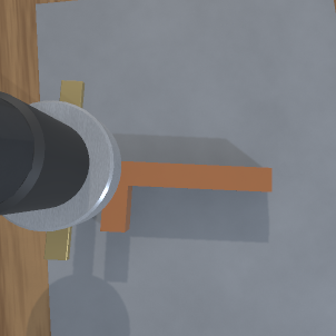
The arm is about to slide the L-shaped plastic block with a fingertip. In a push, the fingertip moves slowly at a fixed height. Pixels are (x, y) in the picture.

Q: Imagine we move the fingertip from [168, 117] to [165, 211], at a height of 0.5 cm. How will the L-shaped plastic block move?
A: It slides, and turns counterclockwise by about 30° (seen from above).
